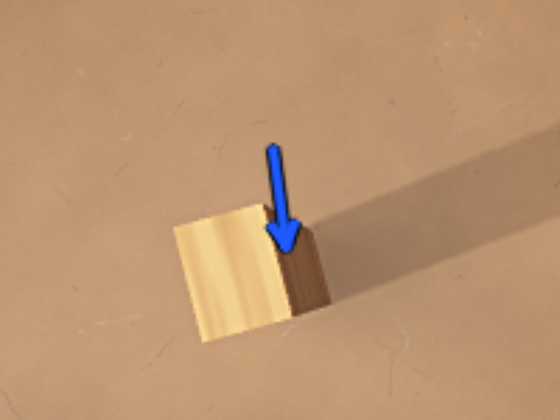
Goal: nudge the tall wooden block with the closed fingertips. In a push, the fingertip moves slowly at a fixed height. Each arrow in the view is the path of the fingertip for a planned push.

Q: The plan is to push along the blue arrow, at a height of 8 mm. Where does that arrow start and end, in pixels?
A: From [273, 149] to [286, 247]

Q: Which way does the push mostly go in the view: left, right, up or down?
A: down

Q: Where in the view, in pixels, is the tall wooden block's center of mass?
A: [269, 274]

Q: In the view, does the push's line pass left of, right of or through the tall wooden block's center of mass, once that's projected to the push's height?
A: Through it

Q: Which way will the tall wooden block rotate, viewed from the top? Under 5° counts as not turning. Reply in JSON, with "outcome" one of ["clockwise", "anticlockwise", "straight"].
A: {"outcome": "straight"}
